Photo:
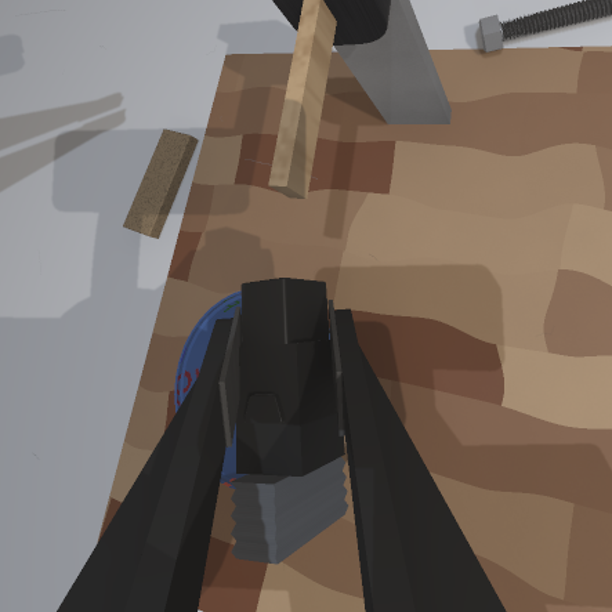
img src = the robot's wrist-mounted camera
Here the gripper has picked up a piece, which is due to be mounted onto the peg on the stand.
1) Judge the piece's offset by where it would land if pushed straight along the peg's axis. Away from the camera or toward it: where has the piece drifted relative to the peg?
Toward it
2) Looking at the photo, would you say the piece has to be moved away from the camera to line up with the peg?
Yes
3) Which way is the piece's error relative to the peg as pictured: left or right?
Right
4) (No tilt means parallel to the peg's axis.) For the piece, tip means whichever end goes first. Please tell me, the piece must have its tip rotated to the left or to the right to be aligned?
To the right.
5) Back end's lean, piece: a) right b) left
a
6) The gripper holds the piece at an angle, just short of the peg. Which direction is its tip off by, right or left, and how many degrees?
Left, 12 degrees
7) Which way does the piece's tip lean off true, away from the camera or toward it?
Away
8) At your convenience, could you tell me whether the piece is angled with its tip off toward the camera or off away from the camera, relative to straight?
Away
